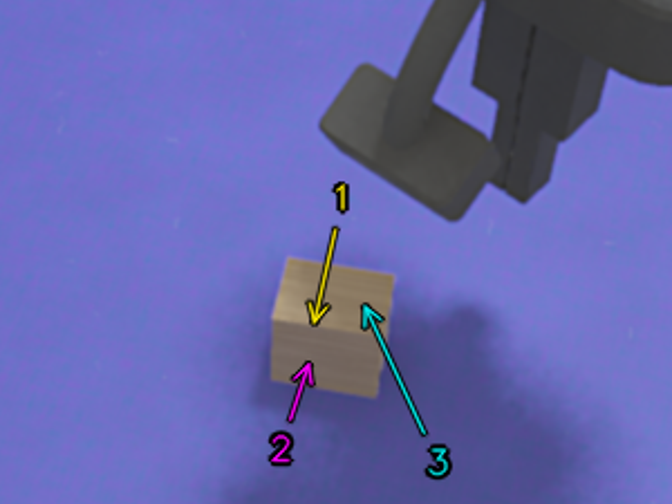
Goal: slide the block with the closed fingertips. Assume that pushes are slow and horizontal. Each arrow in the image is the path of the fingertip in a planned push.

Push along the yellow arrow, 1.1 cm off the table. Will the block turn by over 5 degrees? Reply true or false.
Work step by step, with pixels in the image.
The push goes from (335, 229) to (314, 322).
In the image, it goes mostly down.
The center of mass is at (332, 328). Projected to the push's height, it's at (331, 343).
The push's line passes left of the center of mass.
Pushing down, left of the center of mass, turns it counterclockwise.
Answer: true
